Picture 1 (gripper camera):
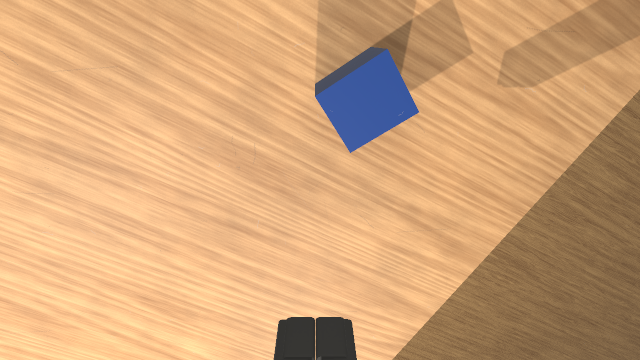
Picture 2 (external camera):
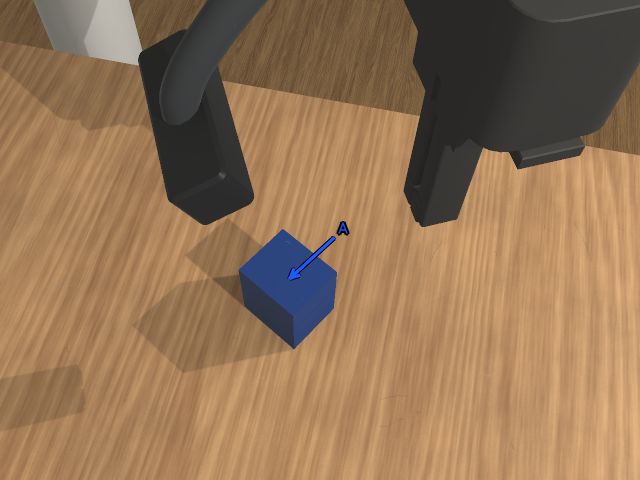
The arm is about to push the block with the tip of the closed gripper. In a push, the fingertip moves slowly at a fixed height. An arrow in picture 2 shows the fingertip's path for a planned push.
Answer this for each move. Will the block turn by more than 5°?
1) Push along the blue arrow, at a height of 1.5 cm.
Yes
